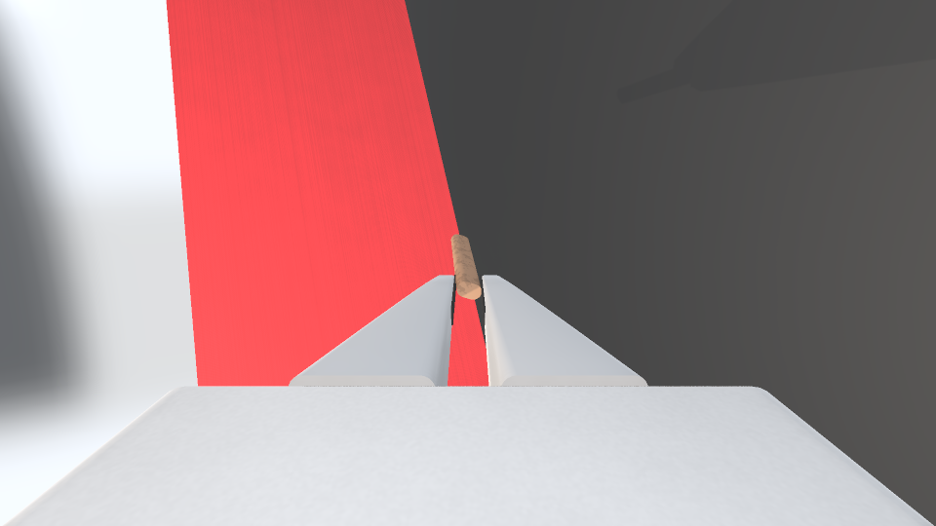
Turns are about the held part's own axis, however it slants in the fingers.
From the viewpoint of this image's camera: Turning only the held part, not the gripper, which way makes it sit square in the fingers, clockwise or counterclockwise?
counterclockwise
